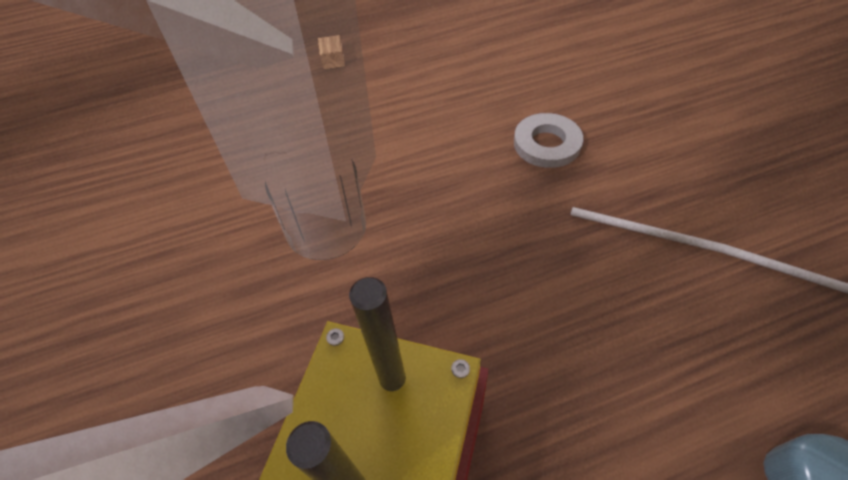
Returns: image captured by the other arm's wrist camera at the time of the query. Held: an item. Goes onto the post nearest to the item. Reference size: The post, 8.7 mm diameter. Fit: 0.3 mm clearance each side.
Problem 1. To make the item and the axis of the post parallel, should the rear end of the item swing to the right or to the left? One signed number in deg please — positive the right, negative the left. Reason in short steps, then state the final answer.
Leading end at [326, 227]
30 mm back along its center line: [286, 92]
If it were straight, that would be at [279, 92]
The difference has a component of 7.0 px to the right
At about 7.61 px/mm, that's 7.0 / 7.61 = 0.9 mm
Its rear end leans asin(0.9 / 30) = 2° that way, so its leading end points to the left
Answer: -2
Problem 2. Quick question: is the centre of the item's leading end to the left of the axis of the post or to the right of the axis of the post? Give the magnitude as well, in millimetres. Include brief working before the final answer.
Leading end at [326, 227], post at [367, 291]
Gap along the axis ≈ 26.9 mm
Pushed straight on, it lands at [350, 298]
Its miss has a component of 17.8 px to the left
Scale that way ≈ 4.45 px/mm
Offset = 17.8 / 4.45 = 4.0 mm
Answer: Left, 4.0 mm
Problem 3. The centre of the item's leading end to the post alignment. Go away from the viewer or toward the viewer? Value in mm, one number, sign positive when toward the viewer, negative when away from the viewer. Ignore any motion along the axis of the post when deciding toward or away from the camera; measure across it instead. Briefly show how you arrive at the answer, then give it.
Leading end at [326, 227], post at [367, 291]
Gap along the axis ≈ 26.9 mm
Pushed straight on, it lands at [350, 298]
Its miss has a component of 1.8 px toward the viewer
Scale that way ≈ 3.78 px/mm
Offset = 1.8 / 3.78 = 0.5 mm
Answer: -0.5
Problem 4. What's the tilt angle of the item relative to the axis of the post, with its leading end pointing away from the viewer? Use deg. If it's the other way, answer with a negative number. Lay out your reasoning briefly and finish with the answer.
If it were straight, the item would be seen about 39° from end-on
It's seen about 38° from end-on
Its rear end leans 39 - 38 = 1° toward the viewer, so its leading end points away from the viewer
Answer: 1
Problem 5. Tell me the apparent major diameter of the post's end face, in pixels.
31 px
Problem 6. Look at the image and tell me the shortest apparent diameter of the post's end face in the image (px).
26 px
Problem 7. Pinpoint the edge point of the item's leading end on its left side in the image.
[286, 238]
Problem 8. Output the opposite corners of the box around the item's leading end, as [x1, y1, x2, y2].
[285, 196, 366, 260]
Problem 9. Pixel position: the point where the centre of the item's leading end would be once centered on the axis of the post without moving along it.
[346, 218]
